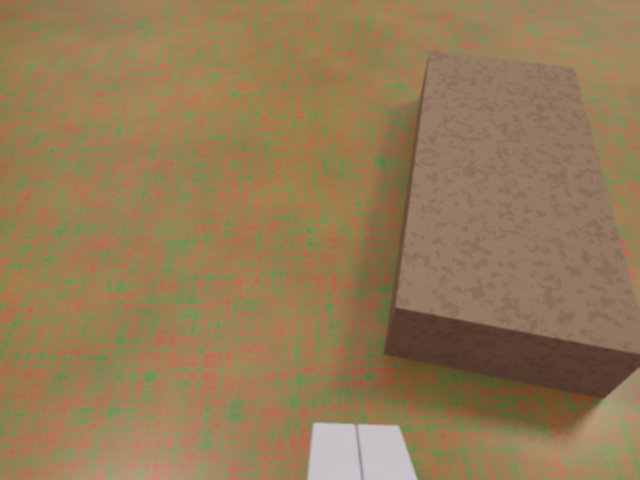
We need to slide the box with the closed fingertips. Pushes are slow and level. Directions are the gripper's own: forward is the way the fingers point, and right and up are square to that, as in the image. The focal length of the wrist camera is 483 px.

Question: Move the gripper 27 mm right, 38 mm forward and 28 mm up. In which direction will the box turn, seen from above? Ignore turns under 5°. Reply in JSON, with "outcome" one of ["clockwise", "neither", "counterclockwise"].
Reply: {"outcome": "neither"}
